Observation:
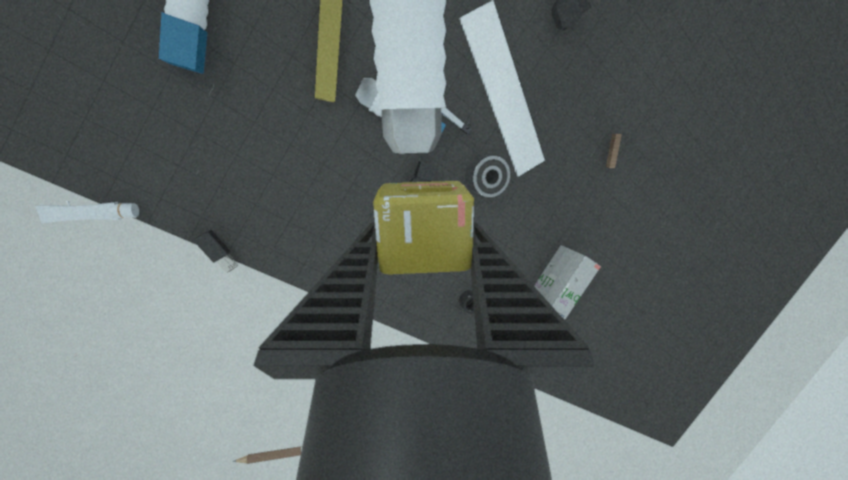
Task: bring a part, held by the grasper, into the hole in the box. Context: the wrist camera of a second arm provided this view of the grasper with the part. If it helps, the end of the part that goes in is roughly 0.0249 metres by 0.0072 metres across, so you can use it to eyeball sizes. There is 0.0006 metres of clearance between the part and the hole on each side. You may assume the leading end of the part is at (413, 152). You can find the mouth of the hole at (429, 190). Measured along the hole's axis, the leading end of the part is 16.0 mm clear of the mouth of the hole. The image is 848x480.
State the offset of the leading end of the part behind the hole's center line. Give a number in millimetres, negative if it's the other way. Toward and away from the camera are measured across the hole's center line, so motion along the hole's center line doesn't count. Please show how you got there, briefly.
Tip at (413, 152), hole at (429, 190)
Gap along the axis ≈ 16.0 mm
Pushed straight in, it lands at (415, 189)
Its miss has a component of 1.2 px away from the viewer
Scale that way ≈ 0.5 px/mm
Offset = 1.2 / 0.5 = 2.4 mm
So: +2.4
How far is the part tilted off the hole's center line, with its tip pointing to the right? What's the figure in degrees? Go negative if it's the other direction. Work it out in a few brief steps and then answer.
Tip at (413, 152)
50 mm back along its center line: (408, 11)
If it were straight, that would be at (408, 11)
The difference has a component of 0.0 px to the left
At about 2.72 px/mm, that's 0.0 / 2.72 = 0.0 mm
Its tail end leans asin(0.0 / 50) = 0° that way
So: 0
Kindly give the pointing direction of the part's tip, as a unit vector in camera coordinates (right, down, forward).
[0.03, 0.93, 0.37]
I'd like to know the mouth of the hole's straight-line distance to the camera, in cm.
13.9 cm
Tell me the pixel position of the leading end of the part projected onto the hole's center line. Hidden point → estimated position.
(428, 152)
